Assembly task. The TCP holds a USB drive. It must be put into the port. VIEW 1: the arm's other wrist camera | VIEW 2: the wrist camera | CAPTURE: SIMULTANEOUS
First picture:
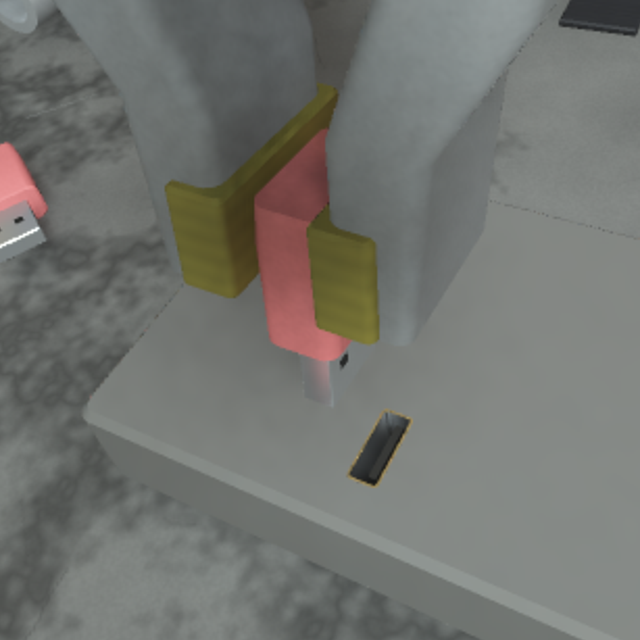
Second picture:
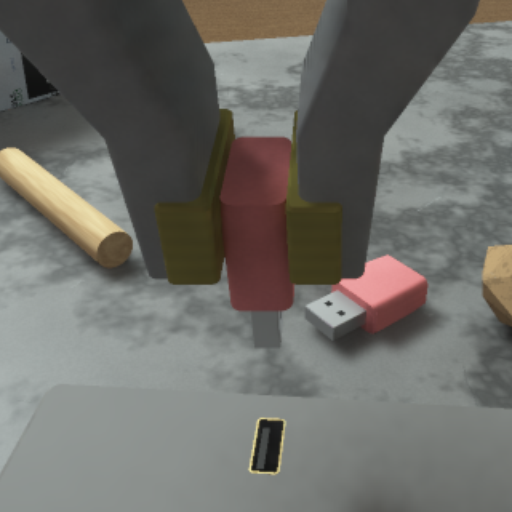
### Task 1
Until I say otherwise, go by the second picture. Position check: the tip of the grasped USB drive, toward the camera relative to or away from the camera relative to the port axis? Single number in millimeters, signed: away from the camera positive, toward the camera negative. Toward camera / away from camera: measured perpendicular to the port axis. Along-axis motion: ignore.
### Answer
4
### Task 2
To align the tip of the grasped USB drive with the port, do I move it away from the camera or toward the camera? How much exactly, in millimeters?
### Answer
4 mm toward
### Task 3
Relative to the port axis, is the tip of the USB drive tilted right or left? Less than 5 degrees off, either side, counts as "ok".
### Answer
ok
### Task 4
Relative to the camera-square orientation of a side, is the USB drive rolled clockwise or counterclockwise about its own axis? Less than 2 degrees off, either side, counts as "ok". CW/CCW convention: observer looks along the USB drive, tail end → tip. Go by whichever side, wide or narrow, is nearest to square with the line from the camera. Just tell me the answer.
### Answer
Clockwise
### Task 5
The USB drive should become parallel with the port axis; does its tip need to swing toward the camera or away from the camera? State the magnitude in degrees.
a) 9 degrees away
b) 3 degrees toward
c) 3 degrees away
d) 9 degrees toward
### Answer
d
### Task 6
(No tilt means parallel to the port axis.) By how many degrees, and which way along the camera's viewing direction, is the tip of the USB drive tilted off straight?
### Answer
9° away from the camera
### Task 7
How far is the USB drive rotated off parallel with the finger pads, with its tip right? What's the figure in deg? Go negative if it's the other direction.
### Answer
0
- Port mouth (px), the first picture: (380, 447)
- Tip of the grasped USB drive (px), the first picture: (340, 371)
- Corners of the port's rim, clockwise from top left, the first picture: (385, 410), (411, 420), (375, 486), (348, 475)
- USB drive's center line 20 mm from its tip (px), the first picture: (331, 259)
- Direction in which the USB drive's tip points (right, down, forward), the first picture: [0.00, 0.81, 0.59]
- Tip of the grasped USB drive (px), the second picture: (270, 322)
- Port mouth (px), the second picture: (268, 444)
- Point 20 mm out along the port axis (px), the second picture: (267, 362)
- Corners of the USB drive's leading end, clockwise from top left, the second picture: (260, 297), (284, 297), (280, 349), (254, 349)
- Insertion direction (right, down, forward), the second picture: [-0.04, 0.89, 0.45]
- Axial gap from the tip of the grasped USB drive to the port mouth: 26 mm
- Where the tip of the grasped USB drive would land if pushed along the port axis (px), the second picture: (270, 429)
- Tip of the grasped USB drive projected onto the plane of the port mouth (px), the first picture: (369, 468)
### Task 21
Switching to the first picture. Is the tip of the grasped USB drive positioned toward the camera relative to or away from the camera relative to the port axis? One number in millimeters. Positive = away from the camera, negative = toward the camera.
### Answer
-3
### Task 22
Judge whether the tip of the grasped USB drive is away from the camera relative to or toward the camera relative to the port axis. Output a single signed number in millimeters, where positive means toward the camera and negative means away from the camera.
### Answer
3
